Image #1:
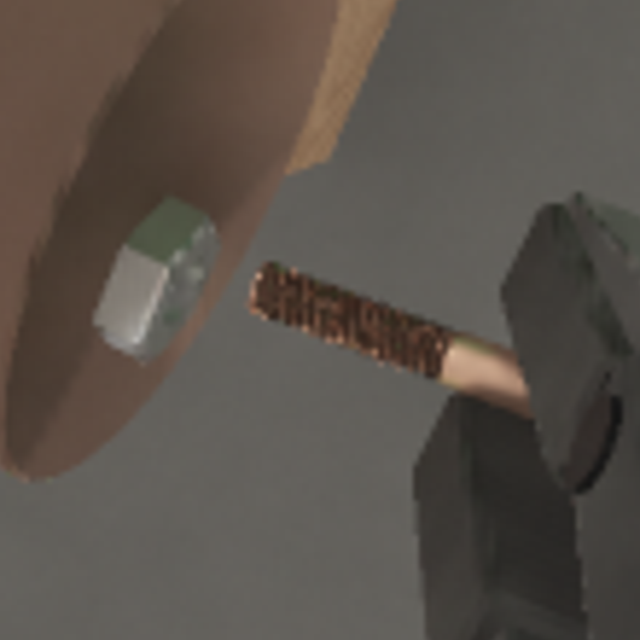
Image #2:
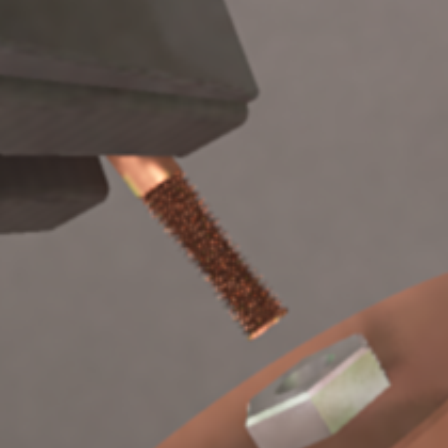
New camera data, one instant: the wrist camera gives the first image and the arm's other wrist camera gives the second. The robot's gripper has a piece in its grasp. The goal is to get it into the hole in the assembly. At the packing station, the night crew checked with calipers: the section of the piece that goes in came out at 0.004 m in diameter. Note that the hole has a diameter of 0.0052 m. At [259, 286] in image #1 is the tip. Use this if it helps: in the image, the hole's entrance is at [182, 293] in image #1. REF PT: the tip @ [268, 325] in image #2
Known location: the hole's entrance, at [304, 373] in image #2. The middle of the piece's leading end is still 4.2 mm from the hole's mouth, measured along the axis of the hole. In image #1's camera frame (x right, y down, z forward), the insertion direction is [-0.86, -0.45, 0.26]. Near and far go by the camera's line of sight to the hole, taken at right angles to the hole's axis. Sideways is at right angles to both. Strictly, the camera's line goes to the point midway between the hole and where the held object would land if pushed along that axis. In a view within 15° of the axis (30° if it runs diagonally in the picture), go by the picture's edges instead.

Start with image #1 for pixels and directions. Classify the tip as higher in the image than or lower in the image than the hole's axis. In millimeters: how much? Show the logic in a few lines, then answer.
Tip at [259, 286], hole at [182, 293]
Gap along the axis ≈ 4.2 mm
Pushed straight in, it lands at [207, 258]
Its miss has a component of 42.2 px up in the image
Scale that way ≈ 14.41 px/mm
Offset = 42.2 / 14.41 = 2.9 mm
=> Higher, 2.9 mm
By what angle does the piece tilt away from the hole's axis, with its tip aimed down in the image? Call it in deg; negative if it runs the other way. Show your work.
Tip at [259, 286]
10 mm back along its center line: [393, 336]
If it were straight, that would be at [386, 352]
The difference has a component of 17.9 px up in the image
At about 14.8 px/mm, that's 17.9 / 14.8 = 1.2 mm
Its back end leans asin(1.2 / 10) = 7° that way, so its tip points down in the image
=> 7
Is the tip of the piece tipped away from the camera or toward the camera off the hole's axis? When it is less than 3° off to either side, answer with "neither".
neither
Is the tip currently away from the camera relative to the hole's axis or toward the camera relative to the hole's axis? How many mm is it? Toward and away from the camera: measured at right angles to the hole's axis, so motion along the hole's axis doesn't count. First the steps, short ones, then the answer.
Image #1: tip at [259, 286], hole at [182, 293]
Image #2: tip at [268, 325], hole at [304, 373]
Let g be the gap along the axis, d the offset away from image #1's camera, and s the offset downward in image #1
s ≈ -2.9 mm
In image #1 it looks 4.5 mm out along the axis: 0.97 g + 0.26 d = 4.5
In image #2 it looks -0.4 mm across the axis (right is positive): 0.81 d + 0.58 s = -0.4
Solving: g = 4.2 mm, d = 1.6 mm
=> Away, 1.6 mm
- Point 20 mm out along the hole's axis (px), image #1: [441, 431]
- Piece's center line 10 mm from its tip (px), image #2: [192, 225]
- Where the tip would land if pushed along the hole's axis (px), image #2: [295, 369]
